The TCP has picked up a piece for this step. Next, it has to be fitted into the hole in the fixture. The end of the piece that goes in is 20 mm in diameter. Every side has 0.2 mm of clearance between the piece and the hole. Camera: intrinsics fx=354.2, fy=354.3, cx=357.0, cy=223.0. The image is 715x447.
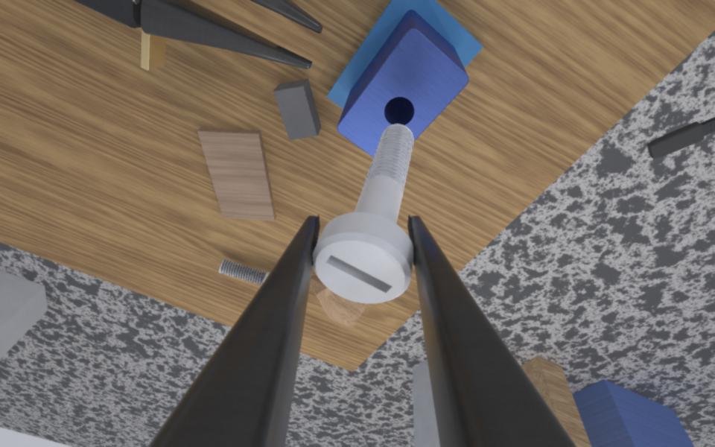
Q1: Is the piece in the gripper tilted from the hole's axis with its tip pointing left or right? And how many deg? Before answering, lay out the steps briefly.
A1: Tip at (397, 138)
50 mm back along its center line: (384, 183)
If it were straight, that would be at (396, 182)
The difference has a component of 11.4 px left
At about 2.01 px/mm, that's 11.4 / 2.01 = 5.7 mm
Its back end leans asin(5.7 / 50) = 7° that way, so its tip points right
Final answer: right, 7°
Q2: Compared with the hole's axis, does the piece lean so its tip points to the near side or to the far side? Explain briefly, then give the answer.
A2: Tip at (397, 138)
50 mm back along its center line: (384, 183)
If it were straight, that would be at (396, 182)
The difference has a component of 2.5 px to the far side
At about 1.72 px/mm, that's 2.5 / 1.72 = 1.5 mm
Its back end leans asin(1.5 / 50) = 2° that way, so its tip points to the near side
Final answer: near side
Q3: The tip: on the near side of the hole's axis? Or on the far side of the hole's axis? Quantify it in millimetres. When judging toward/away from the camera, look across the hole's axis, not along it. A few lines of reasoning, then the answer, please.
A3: Tip at (397, 138), hole at (399, 111)
Gap along the axis ≈ 35.3 mm
Pushed straight in, it lands at (398, 116)
Its miss has a component of 4.4 px to the far side
Scale that way ≈ 1.43 px/mm
Offset = 4.4 / 1.43 = 3.1 mm
Final answer: far side, 3.1 mm
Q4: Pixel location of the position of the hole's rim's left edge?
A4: (384, 111)
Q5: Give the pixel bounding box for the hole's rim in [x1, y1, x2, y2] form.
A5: [384, 96, 414, 126]
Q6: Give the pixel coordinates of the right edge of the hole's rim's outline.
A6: (414, 111)
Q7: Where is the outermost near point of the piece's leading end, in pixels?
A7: (398, 124)
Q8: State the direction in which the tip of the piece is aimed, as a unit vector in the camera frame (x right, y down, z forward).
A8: [0.21, -0.63, 0.74]
